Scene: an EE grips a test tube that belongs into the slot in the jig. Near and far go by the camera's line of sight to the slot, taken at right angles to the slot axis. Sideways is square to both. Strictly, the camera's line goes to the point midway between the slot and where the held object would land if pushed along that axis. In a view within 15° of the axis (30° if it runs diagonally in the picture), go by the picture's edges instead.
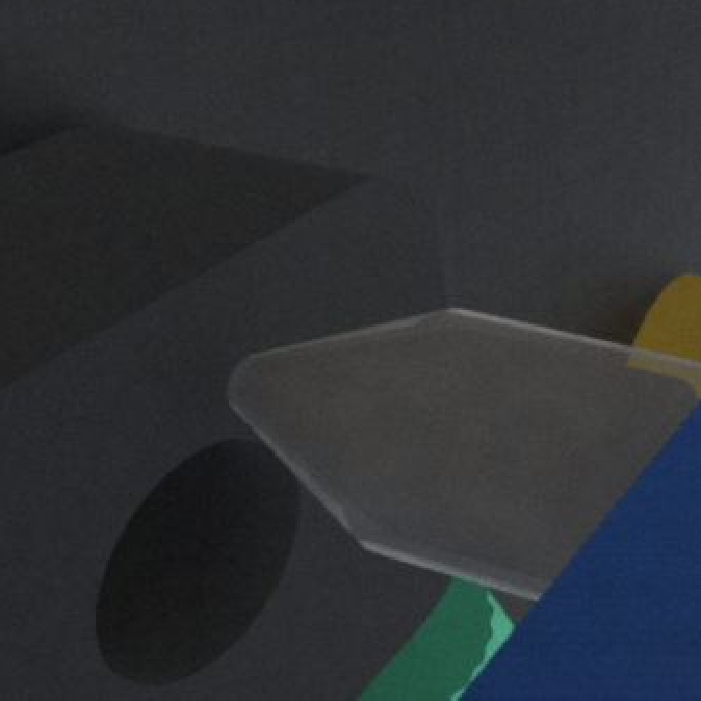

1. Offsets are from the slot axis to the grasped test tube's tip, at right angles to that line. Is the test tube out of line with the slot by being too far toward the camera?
Yes

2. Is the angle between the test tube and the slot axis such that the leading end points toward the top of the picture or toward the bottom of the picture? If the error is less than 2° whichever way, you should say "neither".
neither

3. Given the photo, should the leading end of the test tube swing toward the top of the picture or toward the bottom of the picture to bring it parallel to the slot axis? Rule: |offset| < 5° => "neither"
neither

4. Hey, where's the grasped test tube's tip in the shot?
[250, 382]

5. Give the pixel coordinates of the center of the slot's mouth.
[207, 558]

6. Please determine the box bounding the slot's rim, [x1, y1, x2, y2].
[96, 437, 298, 686]

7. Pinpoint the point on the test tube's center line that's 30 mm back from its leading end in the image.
[551, 460]

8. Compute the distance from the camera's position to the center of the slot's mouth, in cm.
12.5 cm

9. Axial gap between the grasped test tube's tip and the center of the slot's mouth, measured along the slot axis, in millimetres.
3.8 mm

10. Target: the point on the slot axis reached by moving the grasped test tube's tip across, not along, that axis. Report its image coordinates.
[241, 568]

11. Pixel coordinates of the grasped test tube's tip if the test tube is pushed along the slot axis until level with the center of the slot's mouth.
[216, 373]
